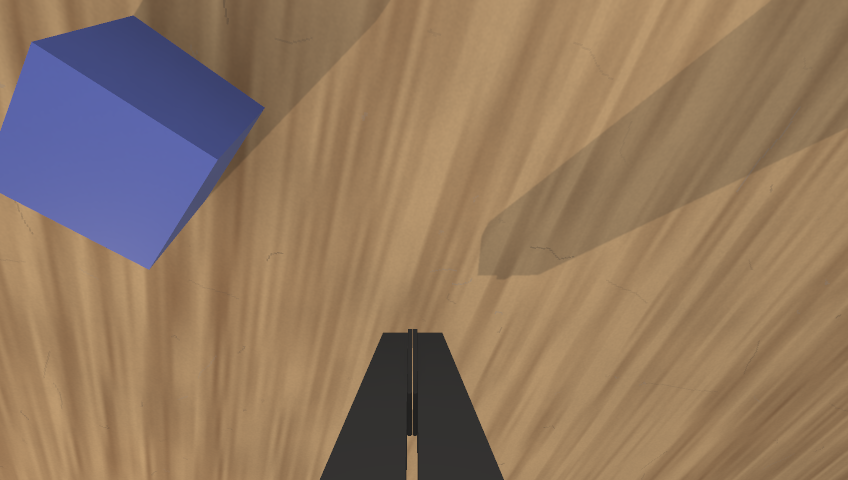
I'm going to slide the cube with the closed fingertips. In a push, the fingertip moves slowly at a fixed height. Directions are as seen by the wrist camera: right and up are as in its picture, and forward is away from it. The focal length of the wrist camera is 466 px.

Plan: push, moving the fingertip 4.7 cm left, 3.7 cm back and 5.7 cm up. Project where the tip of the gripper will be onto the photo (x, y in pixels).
(140, 80)

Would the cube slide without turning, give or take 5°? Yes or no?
No

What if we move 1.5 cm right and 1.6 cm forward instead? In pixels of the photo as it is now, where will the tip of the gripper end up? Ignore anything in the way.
(466, 337)

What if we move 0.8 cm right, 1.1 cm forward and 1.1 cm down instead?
(442, 378)

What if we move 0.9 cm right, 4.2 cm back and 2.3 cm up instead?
(458, 273)
